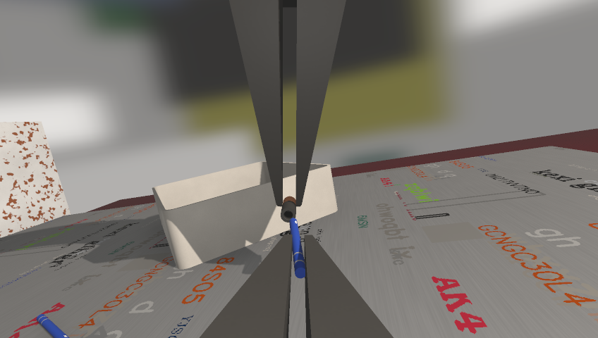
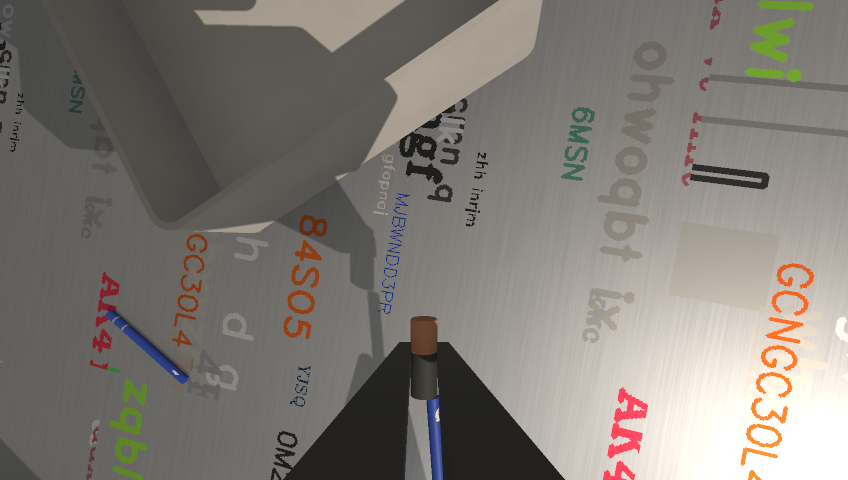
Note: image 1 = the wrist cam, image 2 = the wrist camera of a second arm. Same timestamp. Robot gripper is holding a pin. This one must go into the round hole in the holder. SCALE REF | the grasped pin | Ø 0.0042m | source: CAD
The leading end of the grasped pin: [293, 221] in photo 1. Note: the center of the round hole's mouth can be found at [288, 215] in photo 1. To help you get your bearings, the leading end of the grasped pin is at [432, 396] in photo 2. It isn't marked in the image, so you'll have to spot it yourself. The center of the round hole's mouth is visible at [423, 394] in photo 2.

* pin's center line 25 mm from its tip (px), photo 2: [438, 473]
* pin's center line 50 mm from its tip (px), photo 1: [300, 268]
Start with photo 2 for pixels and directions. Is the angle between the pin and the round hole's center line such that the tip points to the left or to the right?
left
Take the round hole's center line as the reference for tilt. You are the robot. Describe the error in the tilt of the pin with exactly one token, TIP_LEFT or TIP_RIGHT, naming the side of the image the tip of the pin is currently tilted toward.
TIP_LEFT
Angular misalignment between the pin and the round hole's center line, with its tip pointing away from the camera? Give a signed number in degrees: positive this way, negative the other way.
0.3
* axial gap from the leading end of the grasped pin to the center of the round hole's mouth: 1.9 mm
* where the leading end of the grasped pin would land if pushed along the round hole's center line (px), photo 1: [293, 220]
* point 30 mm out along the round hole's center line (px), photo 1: [285, 237]
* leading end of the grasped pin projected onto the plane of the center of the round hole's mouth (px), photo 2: [432, 390]
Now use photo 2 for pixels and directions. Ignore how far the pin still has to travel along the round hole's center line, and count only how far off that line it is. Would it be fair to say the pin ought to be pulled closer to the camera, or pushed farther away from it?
pulled
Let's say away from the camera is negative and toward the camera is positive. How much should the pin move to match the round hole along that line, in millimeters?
+3.0 mm
